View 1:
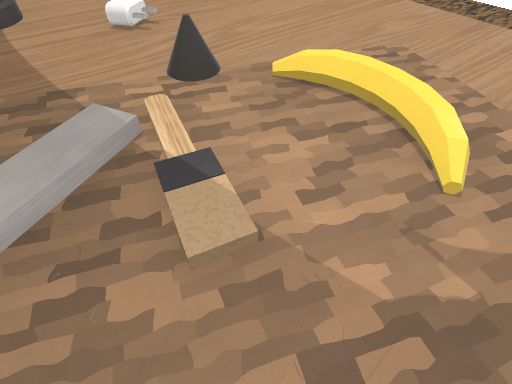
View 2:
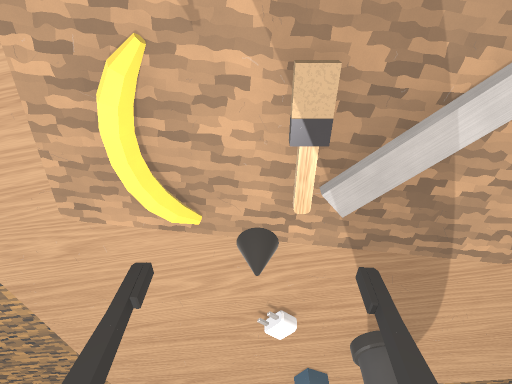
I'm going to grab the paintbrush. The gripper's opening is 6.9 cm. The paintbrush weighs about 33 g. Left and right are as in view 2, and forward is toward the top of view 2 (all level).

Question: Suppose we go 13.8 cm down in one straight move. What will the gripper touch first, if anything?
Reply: Nothing
